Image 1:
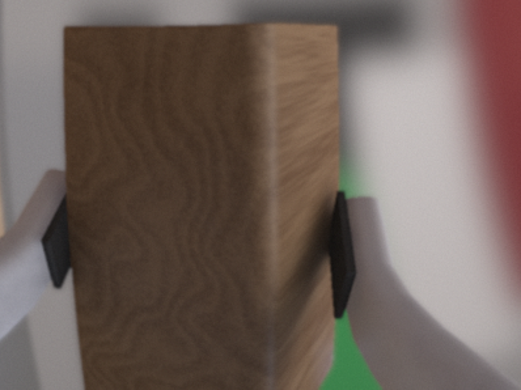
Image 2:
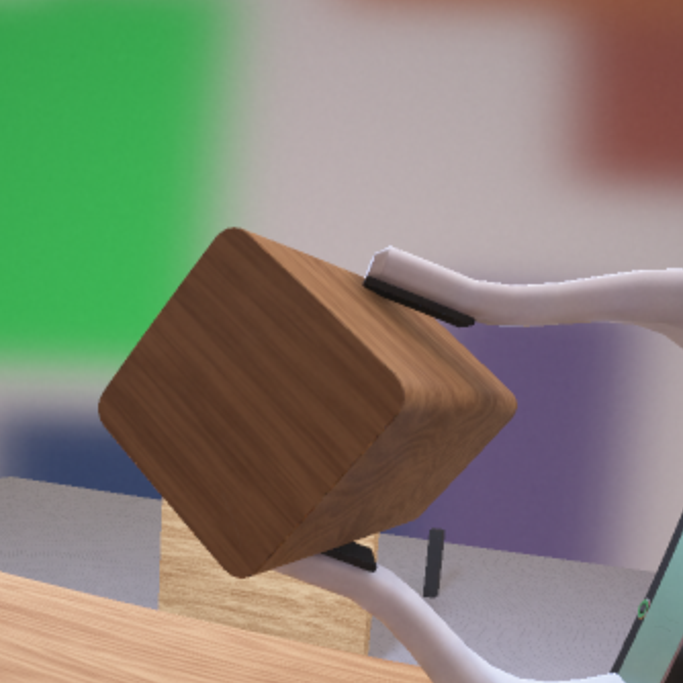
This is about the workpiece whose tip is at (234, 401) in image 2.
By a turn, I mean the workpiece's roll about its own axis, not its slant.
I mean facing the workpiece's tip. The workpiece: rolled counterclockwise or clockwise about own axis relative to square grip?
clockwise

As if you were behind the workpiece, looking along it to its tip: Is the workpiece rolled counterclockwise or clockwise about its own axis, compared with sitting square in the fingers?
counterclockwise
